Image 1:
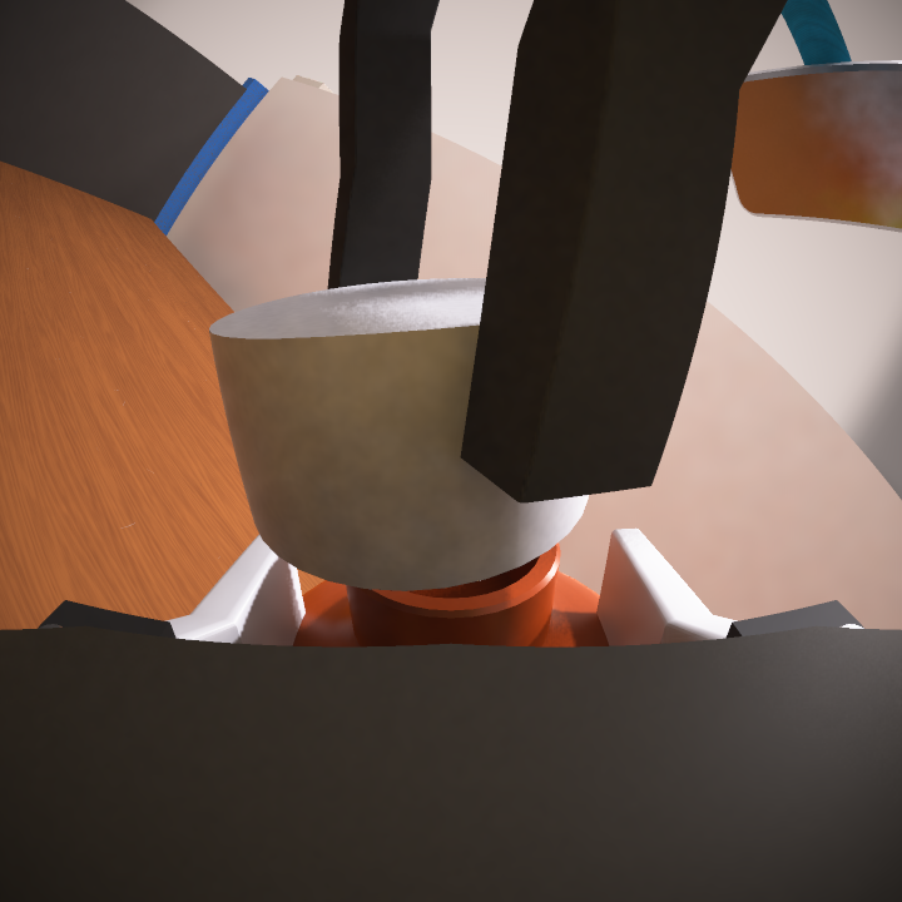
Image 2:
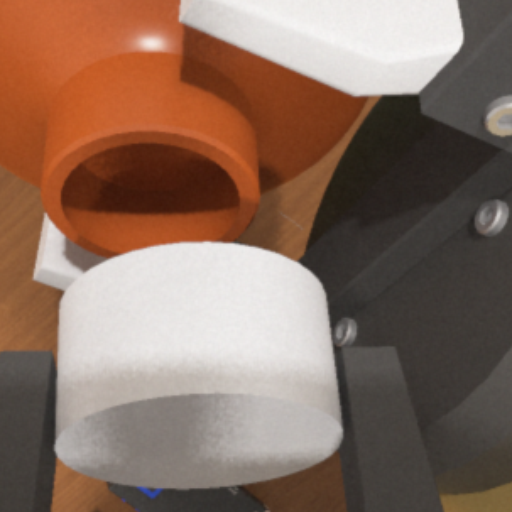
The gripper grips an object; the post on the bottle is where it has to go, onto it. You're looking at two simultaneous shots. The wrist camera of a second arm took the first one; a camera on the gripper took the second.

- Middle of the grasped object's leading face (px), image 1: (418, 477)
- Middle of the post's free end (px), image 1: (450, 539)
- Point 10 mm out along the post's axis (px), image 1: (450, 469)
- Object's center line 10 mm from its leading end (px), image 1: (411, 384)
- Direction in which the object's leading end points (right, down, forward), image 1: [0.04, 0.90, 0.44]
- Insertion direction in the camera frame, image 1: [0.00, 0.92, 0.38]
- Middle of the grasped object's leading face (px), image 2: (192, 312)
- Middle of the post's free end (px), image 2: (150, 205)
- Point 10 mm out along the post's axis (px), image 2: (149, 268)
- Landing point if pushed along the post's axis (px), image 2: (192, 234)
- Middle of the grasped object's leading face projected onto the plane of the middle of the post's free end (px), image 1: (422, 575)
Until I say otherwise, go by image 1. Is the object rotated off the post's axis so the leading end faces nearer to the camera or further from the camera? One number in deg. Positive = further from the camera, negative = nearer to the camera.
+3
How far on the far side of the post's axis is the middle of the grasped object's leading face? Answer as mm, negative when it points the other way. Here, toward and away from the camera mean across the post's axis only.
-7.5
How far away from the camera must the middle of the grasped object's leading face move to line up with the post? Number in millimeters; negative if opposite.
+7.5
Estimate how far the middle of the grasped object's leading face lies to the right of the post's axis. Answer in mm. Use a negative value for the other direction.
-3.6
